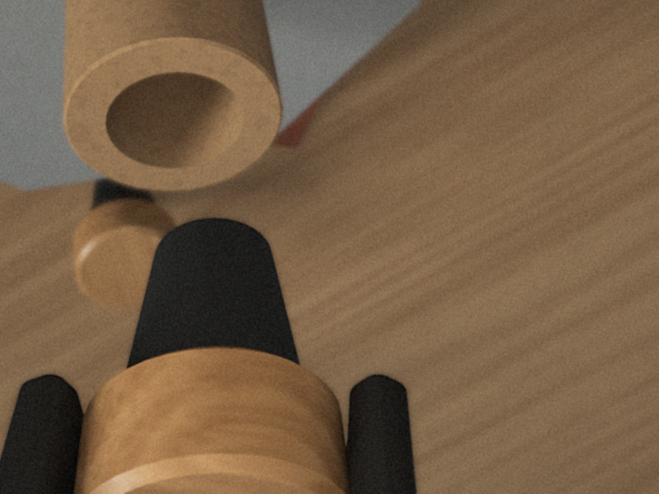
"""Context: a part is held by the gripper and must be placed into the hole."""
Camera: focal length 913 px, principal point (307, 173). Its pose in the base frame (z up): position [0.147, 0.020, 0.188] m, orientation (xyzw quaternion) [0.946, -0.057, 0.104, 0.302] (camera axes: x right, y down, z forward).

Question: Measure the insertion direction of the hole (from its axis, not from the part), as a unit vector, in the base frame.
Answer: [0.08, 0.24, -0.97]
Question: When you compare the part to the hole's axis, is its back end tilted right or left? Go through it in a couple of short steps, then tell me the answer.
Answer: Leading end at (213, 259)
20 mm back along its center line: (214, 418)
If it were straight, that would be at (232, 431)
The difference has a component of 16.9 px left
At about 10.77 px/mm, that's 16.9 / 10.77 = 1.6 mm
Its back end leans asin(1.6 / 20) = 5° that way, so its leading end points right
Answer: Left
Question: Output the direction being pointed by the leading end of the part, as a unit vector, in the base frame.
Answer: [0.16, 0.10, -0.98]
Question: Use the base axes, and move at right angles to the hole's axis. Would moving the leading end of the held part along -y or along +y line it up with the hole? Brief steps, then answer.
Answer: Move right ≈ -2.9 mm, along [1.00, -0.04, 0.08]
Move farther from the camera ≈ 3.6 mm, along [-0.02, -0.97, -0.25]
y: -2.9 × -0.04 + 3.6 × -0.97 = -3.4 mm
Answer: -y
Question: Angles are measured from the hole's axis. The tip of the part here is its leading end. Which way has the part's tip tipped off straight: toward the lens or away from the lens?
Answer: Away from the lens, by 8°.
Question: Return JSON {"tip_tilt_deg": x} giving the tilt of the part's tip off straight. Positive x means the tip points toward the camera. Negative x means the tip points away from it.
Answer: {"tip_tilt_deg": -8}
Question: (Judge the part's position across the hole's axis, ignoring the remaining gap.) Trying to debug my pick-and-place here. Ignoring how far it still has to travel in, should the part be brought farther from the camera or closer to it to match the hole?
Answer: Farther
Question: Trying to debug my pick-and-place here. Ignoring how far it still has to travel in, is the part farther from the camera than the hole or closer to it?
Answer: Closer
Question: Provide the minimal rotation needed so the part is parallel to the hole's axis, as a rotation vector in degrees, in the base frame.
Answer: [8, 4, 2]
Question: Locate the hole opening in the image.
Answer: (175, 122)
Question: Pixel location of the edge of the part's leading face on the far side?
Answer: (216, 298)
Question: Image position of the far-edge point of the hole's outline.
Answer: (180, 167)
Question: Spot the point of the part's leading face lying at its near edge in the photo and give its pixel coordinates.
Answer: (211, 217)
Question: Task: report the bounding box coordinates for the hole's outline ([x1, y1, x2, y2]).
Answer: [105, 72, 243, 168]
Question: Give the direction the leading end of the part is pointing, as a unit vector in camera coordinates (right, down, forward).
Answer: [-0.08, -0.66, 0.75]
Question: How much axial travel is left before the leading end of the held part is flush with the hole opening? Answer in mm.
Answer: 24.6 mm
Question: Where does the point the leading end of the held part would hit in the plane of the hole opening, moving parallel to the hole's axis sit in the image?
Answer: (196, 101)
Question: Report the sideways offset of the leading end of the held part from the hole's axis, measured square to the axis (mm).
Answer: 4.6
